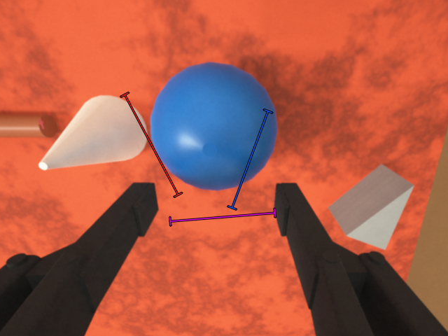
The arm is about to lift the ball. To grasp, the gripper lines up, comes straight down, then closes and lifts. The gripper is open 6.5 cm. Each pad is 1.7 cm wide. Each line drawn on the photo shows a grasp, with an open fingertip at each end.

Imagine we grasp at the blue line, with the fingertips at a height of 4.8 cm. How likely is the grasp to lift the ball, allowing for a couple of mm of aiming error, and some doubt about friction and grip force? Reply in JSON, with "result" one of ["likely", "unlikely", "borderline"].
{"result": "unlikely"}
